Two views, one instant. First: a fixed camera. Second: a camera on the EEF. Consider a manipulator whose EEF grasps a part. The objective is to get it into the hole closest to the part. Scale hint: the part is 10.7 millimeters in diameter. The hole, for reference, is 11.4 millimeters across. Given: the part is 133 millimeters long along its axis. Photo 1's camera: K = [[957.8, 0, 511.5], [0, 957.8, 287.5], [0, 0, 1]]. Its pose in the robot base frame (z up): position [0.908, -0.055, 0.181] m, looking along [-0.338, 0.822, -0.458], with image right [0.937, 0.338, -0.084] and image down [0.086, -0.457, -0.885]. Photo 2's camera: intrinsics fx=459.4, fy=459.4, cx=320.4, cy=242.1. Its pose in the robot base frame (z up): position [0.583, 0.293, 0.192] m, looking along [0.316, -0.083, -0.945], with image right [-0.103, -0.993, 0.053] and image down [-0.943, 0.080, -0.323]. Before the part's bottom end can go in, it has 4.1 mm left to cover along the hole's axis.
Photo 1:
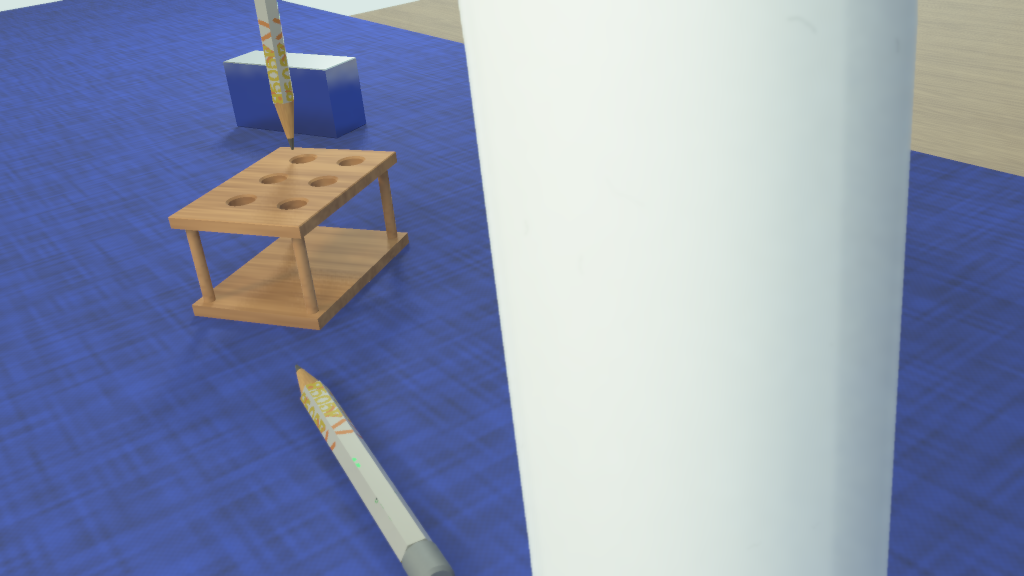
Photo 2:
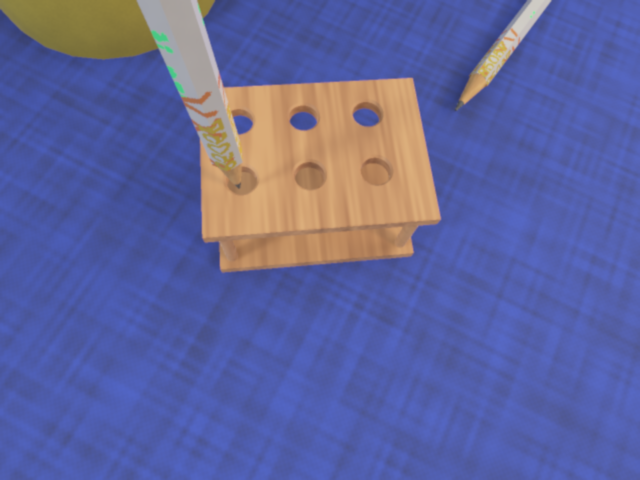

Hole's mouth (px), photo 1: (303, 158)
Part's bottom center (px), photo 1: (292, 149)
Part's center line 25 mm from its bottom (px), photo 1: (283, 96)
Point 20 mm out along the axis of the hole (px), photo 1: (295, 117)
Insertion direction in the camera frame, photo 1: [0.08, 0.89, 0.46]
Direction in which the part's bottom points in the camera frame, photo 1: [0.08, 0.91, 0.42]
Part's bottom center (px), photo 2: (239, 187)
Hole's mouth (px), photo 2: (241, 179)
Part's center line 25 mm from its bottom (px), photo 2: (225, 152)
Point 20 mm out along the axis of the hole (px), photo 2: (234, 151)
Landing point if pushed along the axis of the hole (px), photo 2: (240, 192)
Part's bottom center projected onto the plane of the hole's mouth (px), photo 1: (294, 157)
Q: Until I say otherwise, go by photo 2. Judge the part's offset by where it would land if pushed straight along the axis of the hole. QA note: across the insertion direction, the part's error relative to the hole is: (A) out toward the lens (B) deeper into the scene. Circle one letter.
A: A
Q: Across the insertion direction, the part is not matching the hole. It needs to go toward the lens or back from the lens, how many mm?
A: Back from the lens, 5 mm.
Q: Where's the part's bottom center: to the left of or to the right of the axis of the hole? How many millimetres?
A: 2 mm left
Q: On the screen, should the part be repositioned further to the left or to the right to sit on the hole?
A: It should be repositioned further to the right.
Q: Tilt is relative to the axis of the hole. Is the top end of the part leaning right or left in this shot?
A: Left.
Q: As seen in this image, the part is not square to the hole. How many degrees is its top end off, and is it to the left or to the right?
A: 3 degrees, to the left
